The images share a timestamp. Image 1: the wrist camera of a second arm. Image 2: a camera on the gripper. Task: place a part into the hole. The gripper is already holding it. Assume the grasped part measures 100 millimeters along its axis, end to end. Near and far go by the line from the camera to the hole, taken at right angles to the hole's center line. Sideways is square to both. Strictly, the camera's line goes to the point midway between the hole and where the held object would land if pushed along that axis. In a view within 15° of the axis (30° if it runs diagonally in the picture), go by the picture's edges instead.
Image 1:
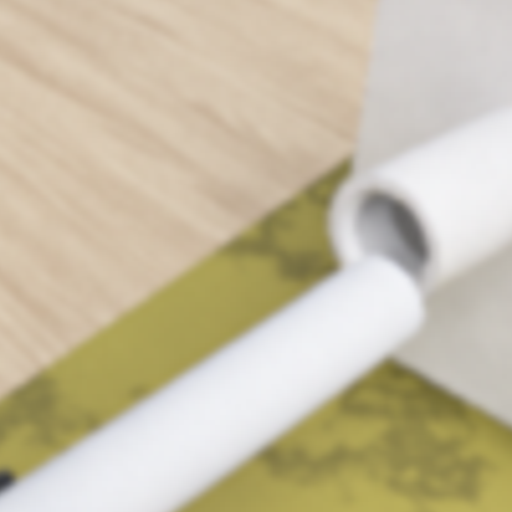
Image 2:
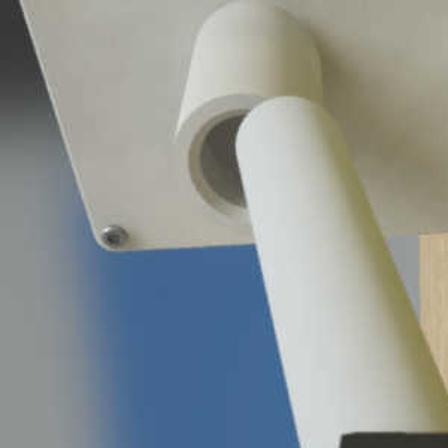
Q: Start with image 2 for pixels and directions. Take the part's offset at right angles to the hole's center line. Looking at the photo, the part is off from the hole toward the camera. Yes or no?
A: Yes
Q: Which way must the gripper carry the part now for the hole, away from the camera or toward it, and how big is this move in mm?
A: Away from the camera, 8.0 mm.
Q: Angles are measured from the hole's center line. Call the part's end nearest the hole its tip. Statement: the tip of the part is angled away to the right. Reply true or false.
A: false
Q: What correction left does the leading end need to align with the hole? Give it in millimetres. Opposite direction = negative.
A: 7.1
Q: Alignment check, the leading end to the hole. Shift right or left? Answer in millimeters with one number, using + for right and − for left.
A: -7.1
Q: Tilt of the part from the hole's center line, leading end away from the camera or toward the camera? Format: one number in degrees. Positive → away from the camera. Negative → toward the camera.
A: 0
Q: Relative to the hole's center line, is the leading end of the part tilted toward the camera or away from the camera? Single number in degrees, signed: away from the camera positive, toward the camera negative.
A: 0
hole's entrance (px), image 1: (384, 241)
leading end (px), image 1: (385, 297)
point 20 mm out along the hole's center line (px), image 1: (323, 274)
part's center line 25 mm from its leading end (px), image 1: (303, 355)
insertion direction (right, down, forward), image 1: [0.64, -0.23, 0.73]
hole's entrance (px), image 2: (251, 168)
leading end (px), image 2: (290, 148)
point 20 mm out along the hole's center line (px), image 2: (248, 220)
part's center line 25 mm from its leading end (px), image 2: (312, 217)
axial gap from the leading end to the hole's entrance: 6.2 mm
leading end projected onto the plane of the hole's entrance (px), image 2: (290, 133)
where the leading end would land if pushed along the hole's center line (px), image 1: (403, 287)
